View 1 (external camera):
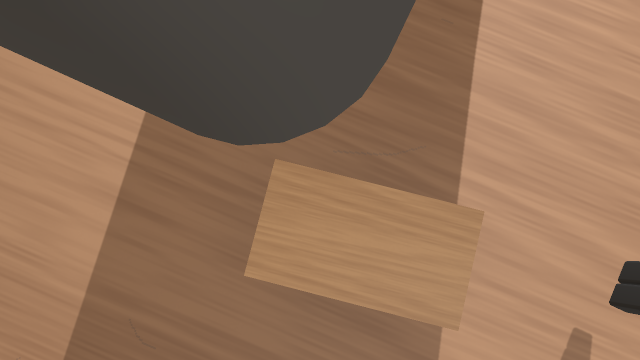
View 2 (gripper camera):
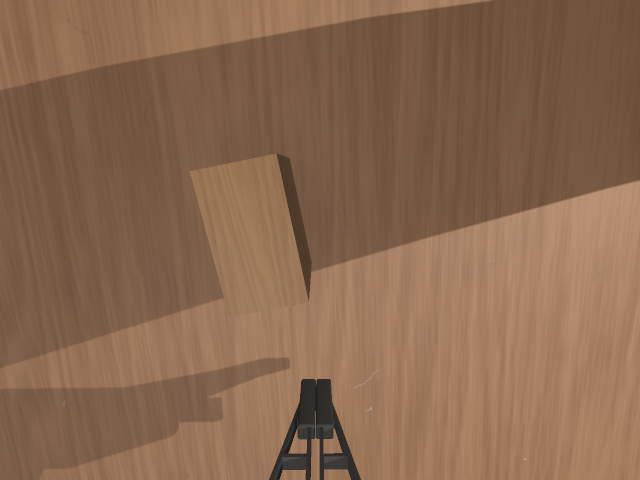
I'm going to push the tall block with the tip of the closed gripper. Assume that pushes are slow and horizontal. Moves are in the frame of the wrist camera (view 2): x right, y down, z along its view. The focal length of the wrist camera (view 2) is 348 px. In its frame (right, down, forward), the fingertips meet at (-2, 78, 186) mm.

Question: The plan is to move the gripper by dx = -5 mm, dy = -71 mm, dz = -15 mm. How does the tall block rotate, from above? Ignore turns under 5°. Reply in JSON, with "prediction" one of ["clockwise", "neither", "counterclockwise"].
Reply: {"prediction": "counterclockwise"}
